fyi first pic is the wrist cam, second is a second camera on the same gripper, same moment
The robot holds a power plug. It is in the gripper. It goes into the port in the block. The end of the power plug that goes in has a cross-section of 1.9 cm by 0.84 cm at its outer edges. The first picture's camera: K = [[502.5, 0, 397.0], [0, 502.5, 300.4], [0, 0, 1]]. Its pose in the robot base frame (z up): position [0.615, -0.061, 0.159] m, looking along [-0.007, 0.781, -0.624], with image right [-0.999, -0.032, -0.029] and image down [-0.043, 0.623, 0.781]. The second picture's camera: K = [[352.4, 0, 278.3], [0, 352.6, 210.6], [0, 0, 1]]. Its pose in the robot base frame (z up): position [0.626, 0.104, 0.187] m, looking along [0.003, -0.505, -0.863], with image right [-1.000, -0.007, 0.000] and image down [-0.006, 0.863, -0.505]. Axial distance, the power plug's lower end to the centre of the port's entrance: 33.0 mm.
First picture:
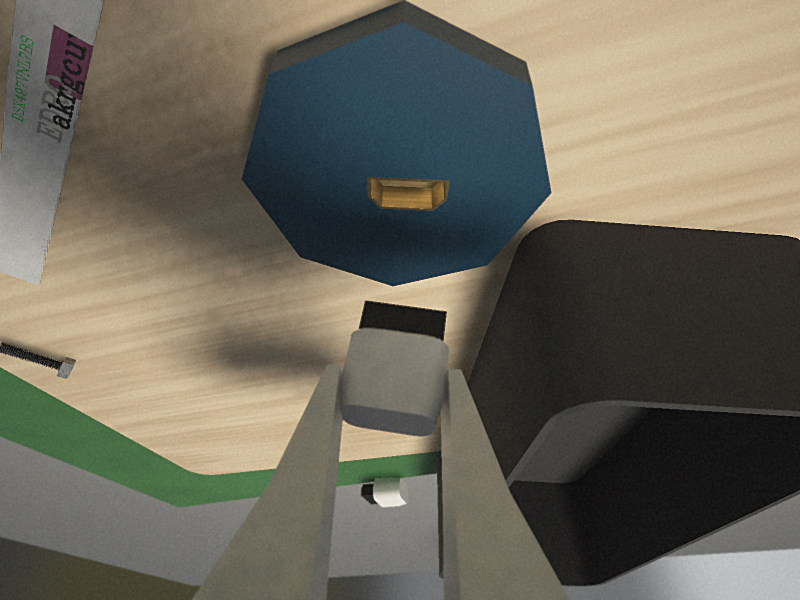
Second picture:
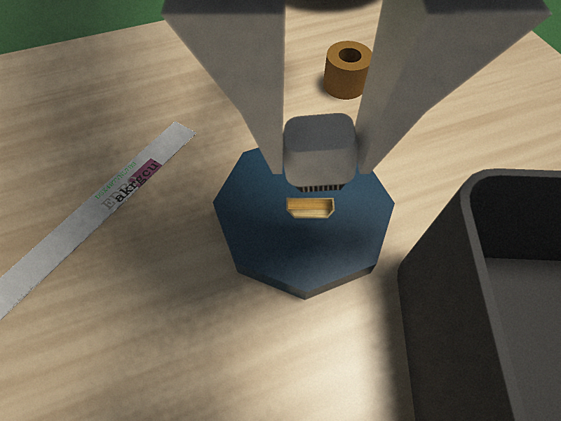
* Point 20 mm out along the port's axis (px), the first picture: [406, 248]
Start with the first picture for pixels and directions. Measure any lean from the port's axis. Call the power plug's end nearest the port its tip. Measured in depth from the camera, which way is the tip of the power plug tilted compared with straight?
Toward the camera
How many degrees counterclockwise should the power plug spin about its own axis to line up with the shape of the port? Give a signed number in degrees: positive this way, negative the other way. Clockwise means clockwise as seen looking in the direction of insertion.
-0.4
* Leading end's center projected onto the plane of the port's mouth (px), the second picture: [312, 225]
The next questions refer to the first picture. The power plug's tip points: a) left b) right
b
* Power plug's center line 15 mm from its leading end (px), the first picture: [395, 371]
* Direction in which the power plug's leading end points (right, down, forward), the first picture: [0.15, -0.82, 0.56]
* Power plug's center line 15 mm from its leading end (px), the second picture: [319, 155]
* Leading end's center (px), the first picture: [405, 314]
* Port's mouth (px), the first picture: [407, 194]
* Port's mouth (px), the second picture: [310, 207]
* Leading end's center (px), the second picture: [320, 180]
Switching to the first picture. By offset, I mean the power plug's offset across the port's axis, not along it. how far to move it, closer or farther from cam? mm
closer, 8.9 mm
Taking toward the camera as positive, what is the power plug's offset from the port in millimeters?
-8.9 mm
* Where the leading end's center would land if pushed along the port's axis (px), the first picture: [407, 220]
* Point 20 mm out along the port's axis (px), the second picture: [314, 181]
